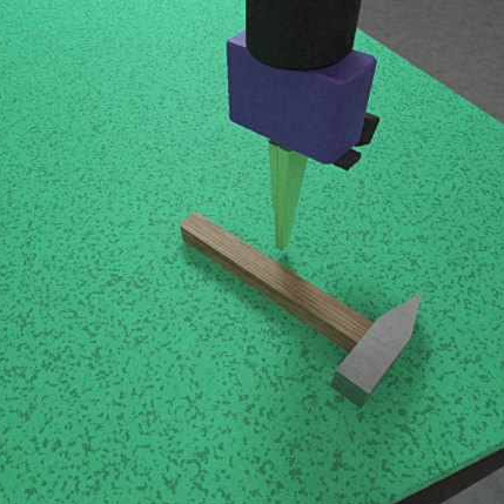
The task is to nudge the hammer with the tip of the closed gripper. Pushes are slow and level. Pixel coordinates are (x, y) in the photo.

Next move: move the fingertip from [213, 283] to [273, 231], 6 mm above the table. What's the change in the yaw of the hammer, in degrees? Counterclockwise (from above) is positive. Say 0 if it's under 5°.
-26
